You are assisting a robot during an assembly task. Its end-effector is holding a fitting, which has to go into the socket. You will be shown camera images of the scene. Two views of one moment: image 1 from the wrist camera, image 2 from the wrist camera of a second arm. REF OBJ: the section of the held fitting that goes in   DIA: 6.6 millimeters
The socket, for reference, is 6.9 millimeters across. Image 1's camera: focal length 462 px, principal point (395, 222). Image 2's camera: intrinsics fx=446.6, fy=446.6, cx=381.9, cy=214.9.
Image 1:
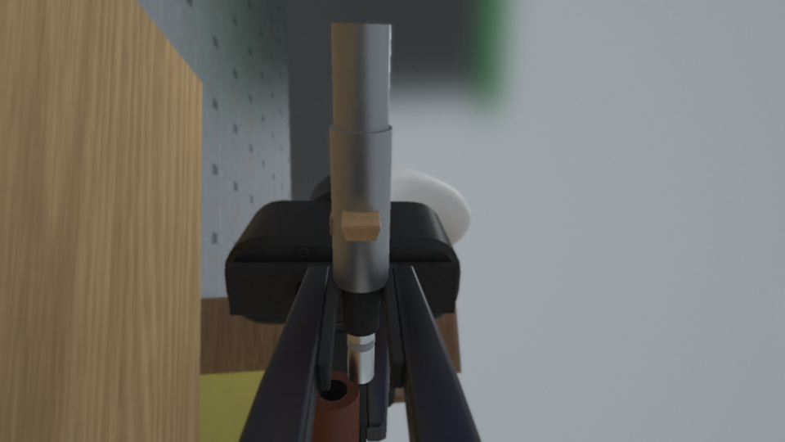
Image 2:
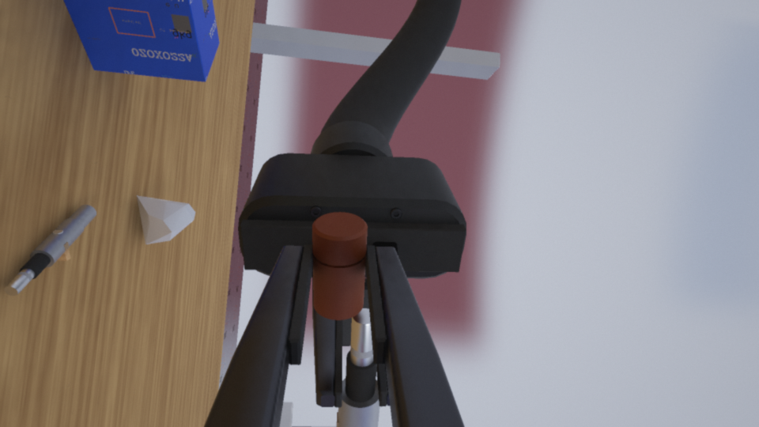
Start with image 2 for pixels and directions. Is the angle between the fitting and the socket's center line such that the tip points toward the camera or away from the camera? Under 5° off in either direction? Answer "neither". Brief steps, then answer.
Tip at (364, 316)
30 mm back along its center line: (359, 395)
If it were straight, that would be at (360, 394)
The difference has a component of 1.2 px toward the camera
At about 2.83 px/mm, that's 1.2 / 2.83 = 0.4 mm
Its tail end leans asin(0.4 / 30) = 1° that way, so its tip points away from the camera
Answer: neither
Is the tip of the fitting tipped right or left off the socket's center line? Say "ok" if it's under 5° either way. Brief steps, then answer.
Tip at (364, 316)
30 mm back along its center line: (359, 395)
If it were straight, that would be at (360, 394)
The difference has a component of 0.6 px left
At about 3.4 px/mm, that's 0.6 / 3.4 = 0.2 mm
Its tail end leans asin(0.2 / 30) = 0° that way
Answer: ok
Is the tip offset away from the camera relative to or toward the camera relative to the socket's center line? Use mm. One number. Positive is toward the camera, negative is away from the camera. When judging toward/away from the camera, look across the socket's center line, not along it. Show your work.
Tip at (364, 316), socket at (338, 303)
Gap along the axis ≈ 2.6 mm
Pushed straight in, it lands at (364, 308)
Its miss has a component of 4.7 px toward the camera
Scale that way ≈ 2.52 px/mm
Offset = 4.7 / 2.52 = 1.9 mm
Answer: 1.9
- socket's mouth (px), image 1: (333, 389)
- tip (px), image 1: (360, 374)
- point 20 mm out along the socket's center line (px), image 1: (331, 322)
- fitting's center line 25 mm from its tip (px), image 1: (360, 288)
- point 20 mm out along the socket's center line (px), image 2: (337, 358)
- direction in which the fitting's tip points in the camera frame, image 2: [0.07, -0.88, -0.47]
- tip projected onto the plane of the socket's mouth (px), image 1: (360, 383)
